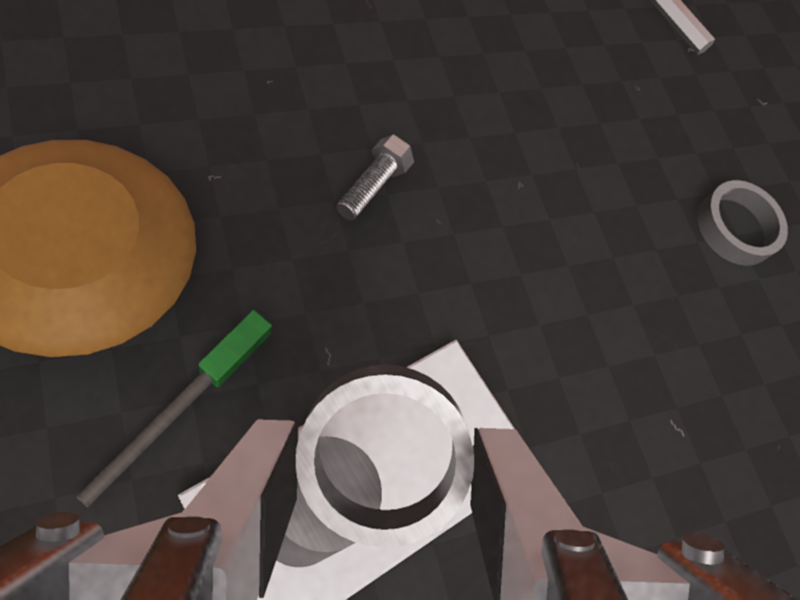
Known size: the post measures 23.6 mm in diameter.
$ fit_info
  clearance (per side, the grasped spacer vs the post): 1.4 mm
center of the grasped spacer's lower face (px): [385, 446]
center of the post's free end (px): [326, 492]
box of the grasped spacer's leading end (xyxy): [302, 365, 468, 524]
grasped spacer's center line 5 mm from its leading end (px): [385, 454]
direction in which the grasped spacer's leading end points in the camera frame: [-0.01, -0.13, 0.99]
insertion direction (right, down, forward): [-0.23, 0.39, 0.89]
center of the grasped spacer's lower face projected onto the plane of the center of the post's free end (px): [372, 459]
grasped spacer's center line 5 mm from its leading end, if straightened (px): [391, 440]
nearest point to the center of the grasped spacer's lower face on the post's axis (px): [336, 481]

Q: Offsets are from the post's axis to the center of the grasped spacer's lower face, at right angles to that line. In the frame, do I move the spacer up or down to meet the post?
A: down

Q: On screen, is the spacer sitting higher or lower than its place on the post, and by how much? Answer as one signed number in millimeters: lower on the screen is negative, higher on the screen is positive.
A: +7 mm

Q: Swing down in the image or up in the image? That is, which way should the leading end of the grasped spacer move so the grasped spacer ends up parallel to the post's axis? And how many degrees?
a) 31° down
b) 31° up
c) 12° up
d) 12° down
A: a

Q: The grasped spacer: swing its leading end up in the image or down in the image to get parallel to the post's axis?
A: down
